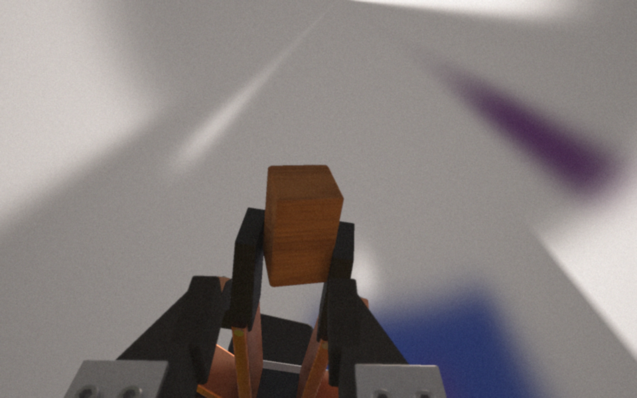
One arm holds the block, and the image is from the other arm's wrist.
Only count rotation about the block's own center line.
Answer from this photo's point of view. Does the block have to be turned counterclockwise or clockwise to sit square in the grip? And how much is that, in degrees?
18 deg clockwise
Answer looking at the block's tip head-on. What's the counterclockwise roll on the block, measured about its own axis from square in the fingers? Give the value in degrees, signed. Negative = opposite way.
18
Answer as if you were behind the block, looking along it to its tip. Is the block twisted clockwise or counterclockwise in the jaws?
clockwise
